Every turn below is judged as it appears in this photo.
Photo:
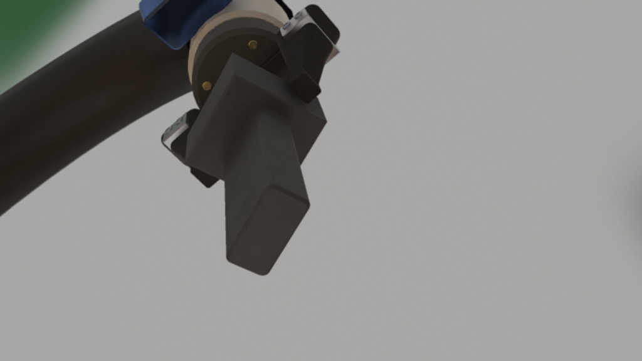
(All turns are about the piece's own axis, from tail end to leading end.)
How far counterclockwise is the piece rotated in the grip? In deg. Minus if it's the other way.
19
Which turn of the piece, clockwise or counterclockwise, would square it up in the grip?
clockwise
